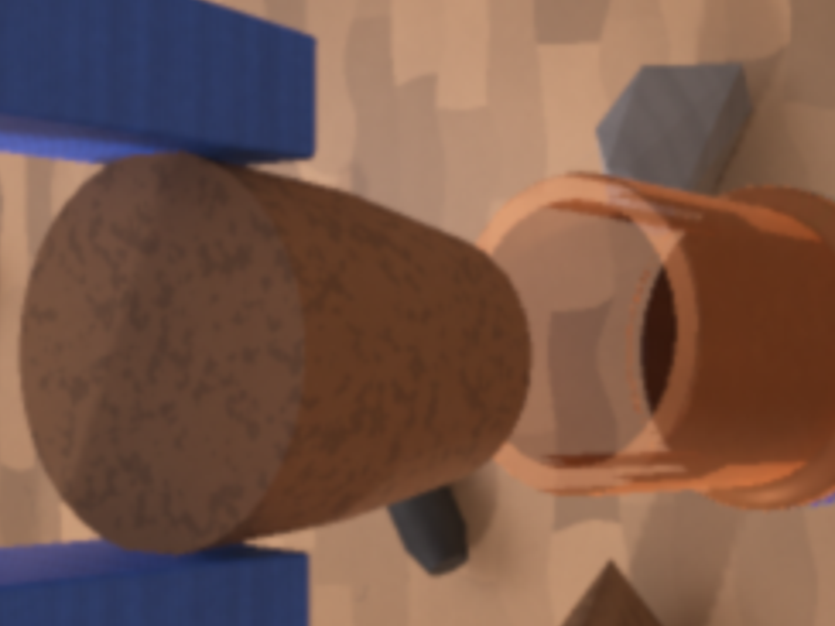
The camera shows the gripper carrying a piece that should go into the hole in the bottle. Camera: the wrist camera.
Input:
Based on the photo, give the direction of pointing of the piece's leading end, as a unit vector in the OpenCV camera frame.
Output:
[0.48, -0.01, 0.88]
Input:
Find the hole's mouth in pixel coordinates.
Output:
(567, 334)
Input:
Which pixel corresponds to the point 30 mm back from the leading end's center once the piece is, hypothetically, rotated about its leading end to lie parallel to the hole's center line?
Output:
(161, 346)
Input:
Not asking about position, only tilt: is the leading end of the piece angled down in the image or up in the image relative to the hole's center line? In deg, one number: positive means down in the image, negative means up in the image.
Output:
-1
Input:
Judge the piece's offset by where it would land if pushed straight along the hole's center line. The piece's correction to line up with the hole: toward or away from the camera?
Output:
Away
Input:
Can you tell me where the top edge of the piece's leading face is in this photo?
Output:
(435, 233)
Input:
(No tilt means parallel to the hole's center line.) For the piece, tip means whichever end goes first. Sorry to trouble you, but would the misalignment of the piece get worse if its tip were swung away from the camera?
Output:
Yes
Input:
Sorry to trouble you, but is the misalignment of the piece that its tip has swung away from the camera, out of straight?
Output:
Yes
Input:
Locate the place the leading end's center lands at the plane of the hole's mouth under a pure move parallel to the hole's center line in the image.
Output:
(583, 365)
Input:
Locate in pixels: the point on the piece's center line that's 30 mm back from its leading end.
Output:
(188, 354)
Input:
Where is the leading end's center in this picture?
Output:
(429, 358)
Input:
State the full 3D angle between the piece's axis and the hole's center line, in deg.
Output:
6 degrees
